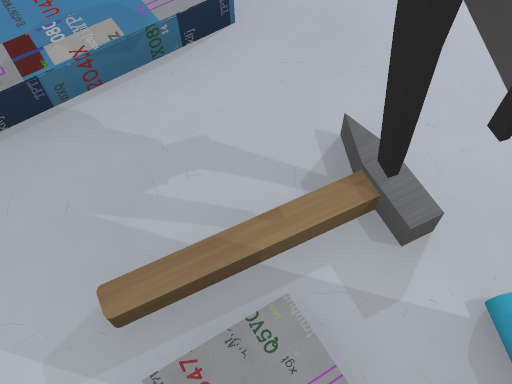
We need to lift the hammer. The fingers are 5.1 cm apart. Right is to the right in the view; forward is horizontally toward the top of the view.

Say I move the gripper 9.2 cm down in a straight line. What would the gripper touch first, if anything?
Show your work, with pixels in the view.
Path of the gripper's tip: (444, 149) to (397, 239)
Height above the table: 7.5 cm to -1.8 cm
After 7.6 cm, a finger hits the table at (447, 219).
Answer: The table
